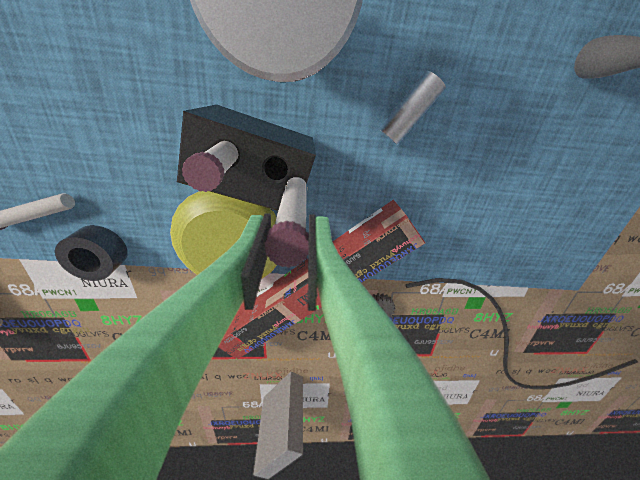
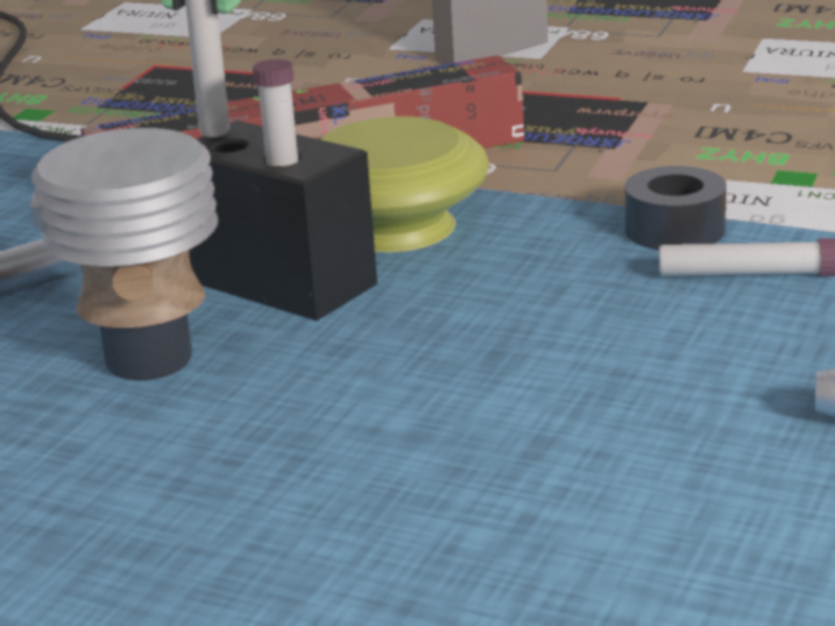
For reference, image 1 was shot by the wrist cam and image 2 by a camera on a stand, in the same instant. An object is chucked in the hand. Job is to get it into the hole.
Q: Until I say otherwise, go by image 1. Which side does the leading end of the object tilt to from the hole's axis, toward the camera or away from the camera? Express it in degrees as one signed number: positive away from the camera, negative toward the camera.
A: 1.1
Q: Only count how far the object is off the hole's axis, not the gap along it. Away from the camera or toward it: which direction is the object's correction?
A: Toward the camera.
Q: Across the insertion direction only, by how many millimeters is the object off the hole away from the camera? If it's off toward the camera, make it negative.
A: +6.4 mm
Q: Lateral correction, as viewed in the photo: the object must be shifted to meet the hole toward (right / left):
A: Left
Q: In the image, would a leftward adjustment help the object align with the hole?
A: Yes
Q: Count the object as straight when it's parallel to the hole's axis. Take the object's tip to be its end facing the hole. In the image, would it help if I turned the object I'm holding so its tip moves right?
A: No
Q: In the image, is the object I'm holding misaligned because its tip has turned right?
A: Yes
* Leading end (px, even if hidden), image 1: (296, 187)
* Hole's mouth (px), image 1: (275, 169)
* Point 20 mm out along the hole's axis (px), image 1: (271, 181)
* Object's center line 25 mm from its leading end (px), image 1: (293, 205)
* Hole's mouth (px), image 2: (230, 145)
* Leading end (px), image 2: (214, 131)
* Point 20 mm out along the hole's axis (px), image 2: (224, 93)
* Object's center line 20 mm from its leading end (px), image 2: (209, 80)
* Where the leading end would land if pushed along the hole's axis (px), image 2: (215, 134)
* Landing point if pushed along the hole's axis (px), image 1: (296, 186)
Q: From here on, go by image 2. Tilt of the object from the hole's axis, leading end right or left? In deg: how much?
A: 0.5° left
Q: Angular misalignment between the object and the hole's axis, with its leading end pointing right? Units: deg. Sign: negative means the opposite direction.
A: -0.5
